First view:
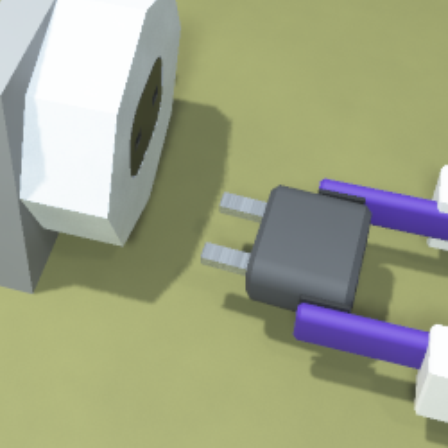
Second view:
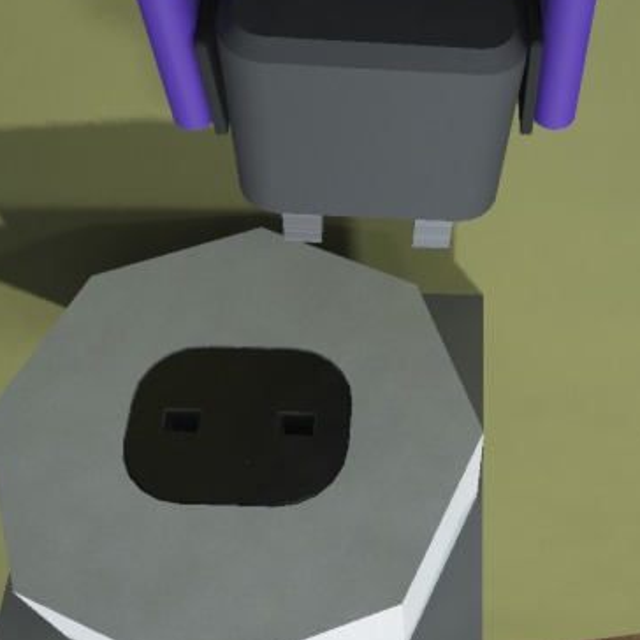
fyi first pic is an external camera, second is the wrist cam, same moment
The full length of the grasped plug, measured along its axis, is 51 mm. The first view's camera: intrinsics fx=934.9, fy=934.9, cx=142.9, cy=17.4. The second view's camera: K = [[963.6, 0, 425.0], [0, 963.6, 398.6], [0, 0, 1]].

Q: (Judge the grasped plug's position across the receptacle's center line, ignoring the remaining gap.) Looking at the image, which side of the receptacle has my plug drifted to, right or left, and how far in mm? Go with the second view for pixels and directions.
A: Right, 30 mm
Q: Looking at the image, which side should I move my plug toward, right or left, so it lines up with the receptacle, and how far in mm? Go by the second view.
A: Left, 30 mm
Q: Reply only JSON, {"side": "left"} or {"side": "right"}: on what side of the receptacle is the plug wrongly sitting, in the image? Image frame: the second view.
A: {"side": "right"}
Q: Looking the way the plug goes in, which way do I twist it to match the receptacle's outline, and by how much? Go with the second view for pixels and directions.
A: Clockwise, 1.9°
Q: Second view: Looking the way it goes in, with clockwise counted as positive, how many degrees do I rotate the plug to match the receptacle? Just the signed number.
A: +1.9
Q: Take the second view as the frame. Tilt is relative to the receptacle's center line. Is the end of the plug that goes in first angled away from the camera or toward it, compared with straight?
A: away
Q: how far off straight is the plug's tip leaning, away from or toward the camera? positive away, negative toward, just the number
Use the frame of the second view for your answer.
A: +3.3°
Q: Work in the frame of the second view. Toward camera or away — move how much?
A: 14 mm toward the camera.
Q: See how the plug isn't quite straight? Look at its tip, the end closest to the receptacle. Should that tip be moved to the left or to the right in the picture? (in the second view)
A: Right
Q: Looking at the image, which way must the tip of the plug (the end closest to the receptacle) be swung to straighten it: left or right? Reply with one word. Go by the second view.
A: right
